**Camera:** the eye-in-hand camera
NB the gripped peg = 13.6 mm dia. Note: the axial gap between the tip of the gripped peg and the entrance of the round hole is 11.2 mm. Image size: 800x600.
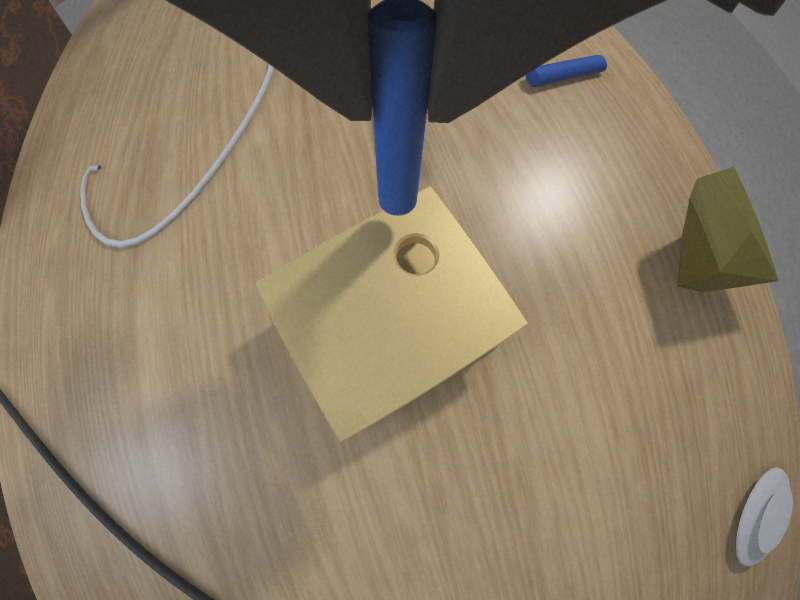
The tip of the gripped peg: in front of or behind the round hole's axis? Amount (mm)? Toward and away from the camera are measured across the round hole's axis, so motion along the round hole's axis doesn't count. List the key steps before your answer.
Bottom at [397, 201], round hole at [416, 253]
Gap along the axis ≈ 11.2 mm
Pushed straight in, it lands at [397, 215]
Its miss has a component of 36.4 px away from the viewer
Scale that way ≈ 2.4 px/mm
Offset = 36.4 / 2.4 = 15.2 mm
Final answer: Behind, 15.2 mm

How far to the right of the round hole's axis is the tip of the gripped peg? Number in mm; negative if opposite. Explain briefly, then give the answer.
Bottom at [397, 201], round hole at [416, 253]
Gap along the axis ≈ 11.2 mm
Pushed straight in, it lands at [397, 215]
Its miss has a component of 22.4 px to the left
Scale that way ≈ 2.66 px/mm
Offset = 22.4 / 2.66 = 8.4 mm
Final answer: -8.4

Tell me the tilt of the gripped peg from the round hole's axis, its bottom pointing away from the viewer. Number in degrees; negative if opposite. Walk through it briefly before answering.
If it were straight, the gripped peg would be seen about 30° from end-on
It's seen about 31° from end-on
Its upper end leans 31 - 30 = 1° away from the viewer, so its bottom points toward the viewer
Final answer: -1

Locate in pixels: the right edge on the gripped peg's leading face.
[412, 202]

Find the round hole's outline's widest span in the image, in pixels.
41 px

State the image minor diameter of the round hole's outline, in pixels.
37 px

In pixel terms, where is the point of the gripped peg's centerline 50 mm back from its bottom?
[400, 98]

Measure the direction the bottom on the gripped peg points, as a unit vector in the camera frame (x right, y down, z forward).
[-0.01, 0.28, 0.96]

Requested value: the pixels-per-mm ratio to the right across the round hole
2.7

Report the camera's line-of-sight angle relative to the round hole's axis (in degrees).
22°
